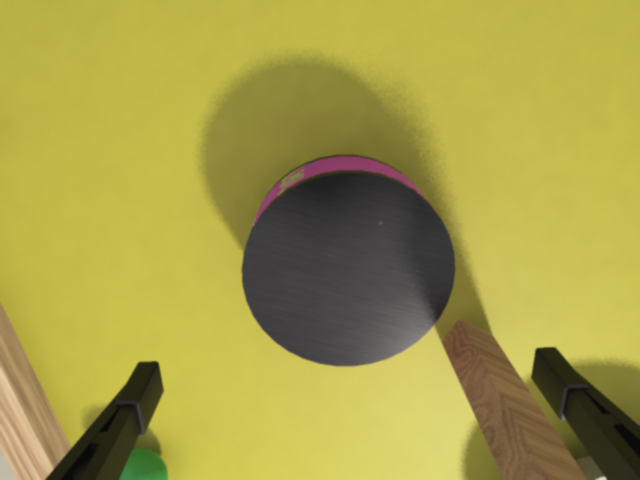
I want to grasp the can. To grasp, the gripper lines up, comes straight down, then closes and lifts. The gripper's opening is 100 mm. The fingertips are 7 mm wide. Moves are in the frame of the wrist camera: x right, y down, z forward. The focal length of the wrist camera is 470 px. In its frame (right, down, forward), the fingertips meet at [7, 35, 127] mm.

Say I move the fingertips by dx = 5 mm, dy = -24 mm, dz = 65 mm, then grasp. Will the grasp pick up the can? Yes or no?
Yes
